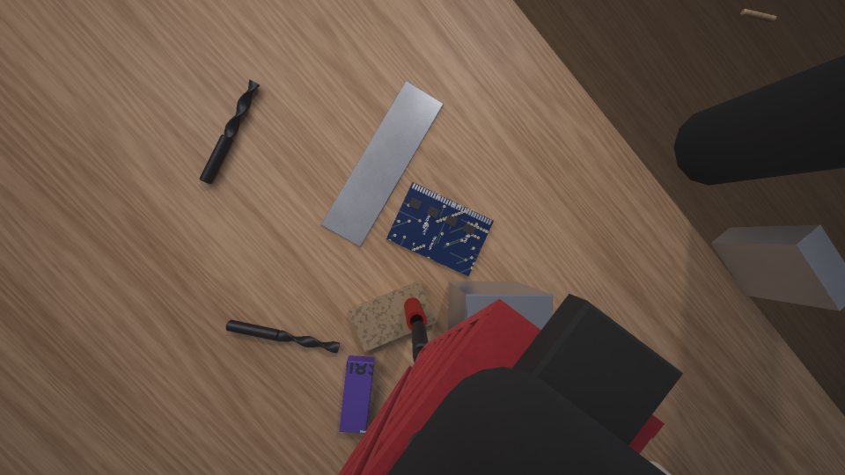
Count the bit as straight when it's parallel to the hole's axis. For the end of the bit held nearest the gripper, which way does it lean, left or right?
left
